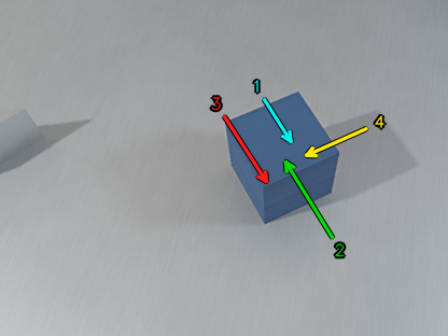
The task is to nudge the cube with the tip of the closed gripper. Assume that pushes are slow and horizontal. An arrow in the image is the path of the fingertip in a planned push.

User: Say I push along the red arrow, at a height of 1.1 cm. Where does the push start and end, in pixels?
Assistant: From (224, 116) to (266, 181)

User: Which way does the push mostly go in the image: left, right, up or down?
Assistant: down

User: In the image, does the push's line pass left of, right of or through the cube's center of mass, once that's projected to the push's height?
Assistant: Left of it

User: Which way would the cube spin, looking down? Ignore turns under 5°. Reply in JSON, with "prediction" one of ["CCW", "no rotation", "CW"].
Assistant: {"prediction": "CCW"}
